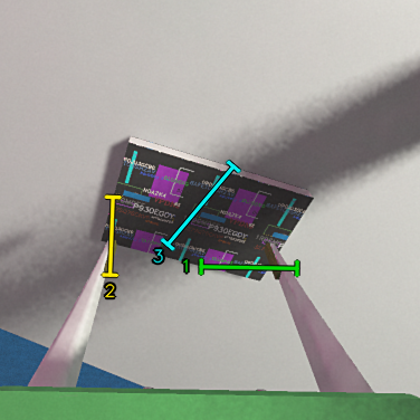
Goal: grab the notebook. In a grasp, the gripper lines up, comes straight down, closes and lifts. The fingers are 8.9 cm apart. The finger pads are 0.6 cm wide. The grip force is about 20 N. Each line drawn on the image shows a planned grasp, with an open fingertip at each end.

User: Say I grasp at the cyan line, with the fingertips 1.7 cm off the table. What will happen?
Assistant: The fingers miss it, and close on air.
